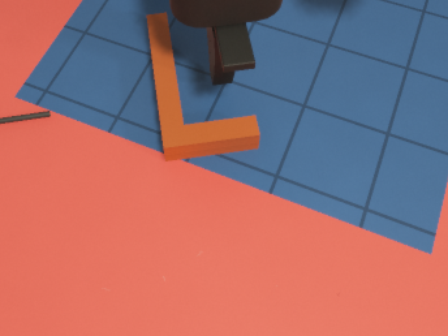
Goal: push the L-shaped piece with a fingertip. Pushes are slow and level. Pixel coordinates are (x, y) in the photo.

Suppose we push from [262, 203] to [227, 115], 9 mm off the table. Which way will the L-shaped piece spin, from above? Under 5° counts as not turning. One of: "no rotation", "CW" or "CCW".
CCW
